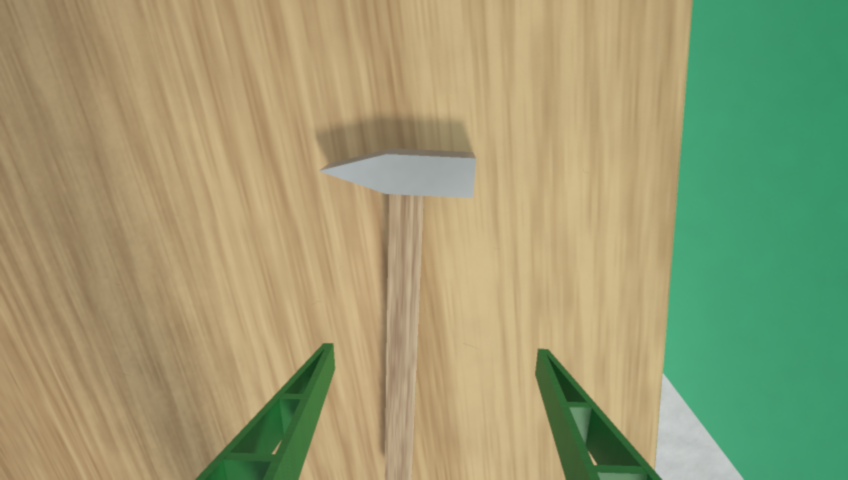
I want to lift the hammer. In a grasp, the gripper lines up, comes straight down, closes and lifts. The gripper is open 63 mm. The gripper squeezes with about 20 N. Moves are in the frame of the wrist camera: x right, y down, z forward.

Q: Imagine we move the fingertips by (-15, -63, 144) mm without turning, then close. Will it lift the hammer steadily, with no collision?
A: No

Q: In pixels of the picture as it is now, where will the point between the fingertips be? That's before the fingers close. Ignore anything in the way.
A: (406, 198)

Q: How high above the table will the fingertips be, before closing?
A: 19 mm
